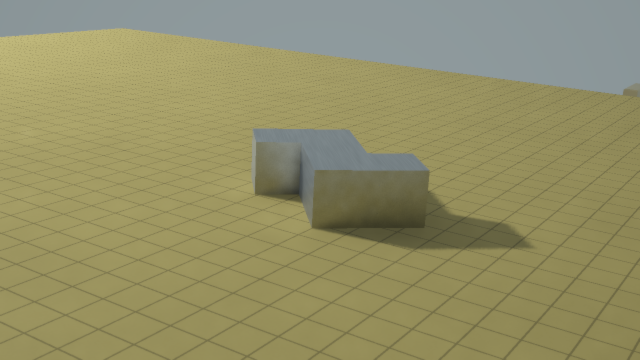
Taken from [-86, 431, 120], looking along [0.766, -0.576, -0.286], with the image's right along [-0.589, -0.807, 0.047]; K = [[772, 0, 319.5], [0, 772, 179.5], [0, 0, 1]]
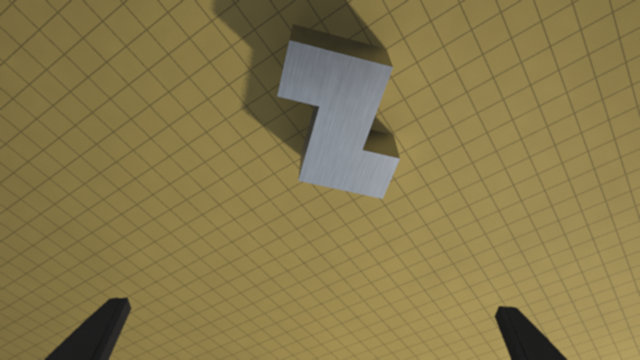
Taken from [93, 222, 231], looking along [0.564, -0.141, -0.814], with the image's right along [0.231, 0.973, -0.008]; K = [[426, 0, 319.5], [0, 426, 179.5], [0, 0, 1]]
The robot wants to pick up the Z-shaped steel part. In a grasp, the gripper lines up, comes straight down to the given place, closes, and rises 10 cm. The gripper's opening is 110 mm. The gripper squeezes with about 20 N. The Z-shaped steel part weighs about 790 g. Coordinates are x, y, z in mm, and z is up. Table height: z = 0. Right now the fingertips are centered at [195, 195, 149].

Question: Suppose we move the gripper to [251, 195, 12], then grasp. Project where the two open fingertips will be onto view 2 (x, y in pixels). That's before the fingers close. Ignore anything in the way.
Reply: [253, 181] and [425, 186]

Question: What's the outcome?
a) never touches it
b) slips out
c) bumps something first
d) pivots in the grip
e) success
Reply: b

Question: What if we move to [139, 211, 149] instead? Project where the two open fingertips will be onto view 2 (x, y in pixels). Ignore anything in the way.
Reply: [75, 131] and [572, 143]

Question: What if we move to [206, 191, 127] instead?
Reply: [157, 274] and [465, 281]

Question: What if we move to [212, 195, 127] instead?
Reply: [174, 284] and [476, 290]

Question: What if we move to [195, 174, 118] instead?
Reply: [108, 243] and [409, 250]

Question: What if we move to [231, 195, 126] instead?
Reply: [196, 312] and [476, 318]

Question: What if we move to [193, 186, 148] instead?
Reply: [100, 301] and [465, 309]

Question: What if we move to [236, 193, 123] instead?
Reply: [199, 314] and [471, 320]
